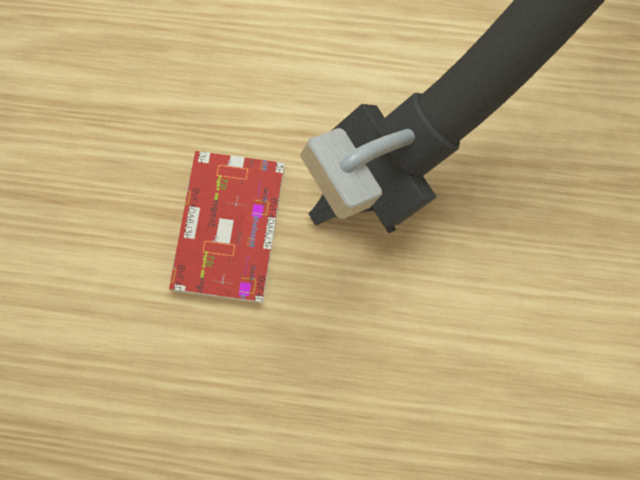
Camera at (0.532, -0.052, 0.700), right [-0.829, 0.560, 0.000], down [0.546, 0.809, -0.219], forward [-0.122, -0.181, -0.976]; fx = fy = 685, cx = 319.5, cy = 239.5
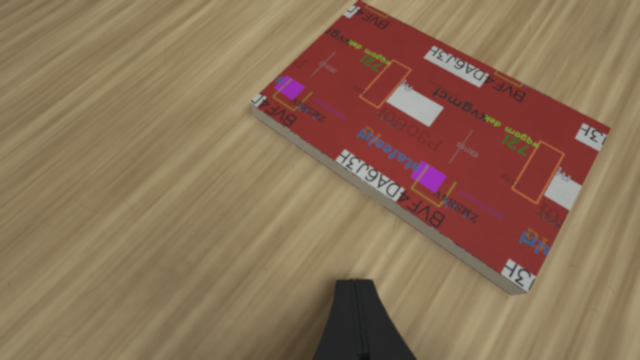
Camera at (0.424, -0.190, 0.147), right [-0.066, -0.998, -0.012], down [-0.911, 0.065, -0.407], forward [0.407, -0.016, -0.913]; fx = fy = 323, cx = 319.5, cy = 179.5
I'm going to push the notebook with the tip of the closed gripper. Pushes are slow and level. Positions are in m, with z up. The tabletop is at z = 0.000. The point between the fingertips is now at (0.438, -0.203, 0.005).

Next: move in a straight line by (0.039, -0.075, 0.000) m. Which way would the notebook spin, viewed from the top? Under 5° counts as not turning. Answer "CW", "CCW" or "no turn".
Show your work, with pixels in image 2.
The push goes from (353, 284) to (503, 187).
In image 2, it goes mostly right.
The center of mass is at (421, 122).
The push's line passes below the center of mass.
Pushing right, below the center of mass, turns it counterclockwise.
Answer: CCW
